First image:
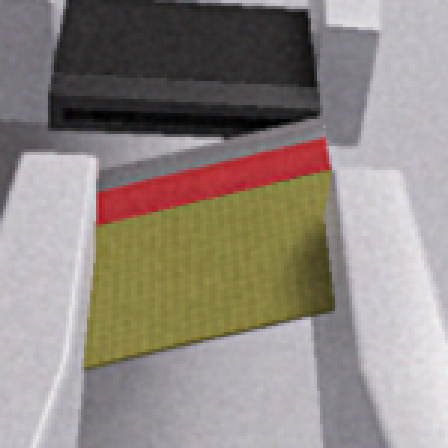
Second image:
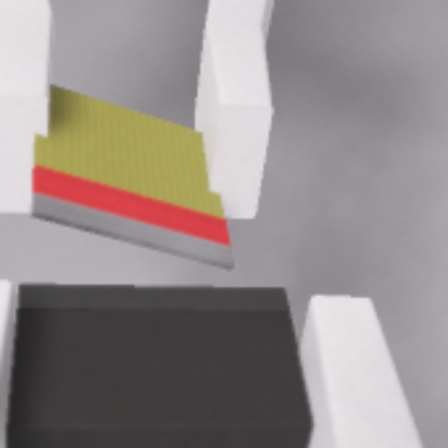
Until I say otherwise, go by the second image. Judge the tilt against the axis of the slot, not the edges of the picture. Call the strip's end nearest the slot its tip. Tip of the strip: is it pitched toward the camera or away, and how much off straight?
Away, 4°
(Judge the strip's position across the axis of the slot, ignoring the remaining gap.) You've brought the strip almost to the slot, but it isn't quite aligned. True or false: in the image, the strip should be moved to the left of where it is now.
False
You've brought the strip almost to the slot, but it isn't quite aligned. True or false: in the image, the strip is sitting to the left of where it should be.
True
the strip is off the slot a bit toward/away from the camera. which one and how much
toward, 3.1 mm
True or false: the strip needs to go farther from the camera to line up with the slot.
True
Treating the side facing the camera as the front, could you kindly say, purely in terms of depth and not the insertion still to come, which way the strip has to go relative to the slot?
Toward the back
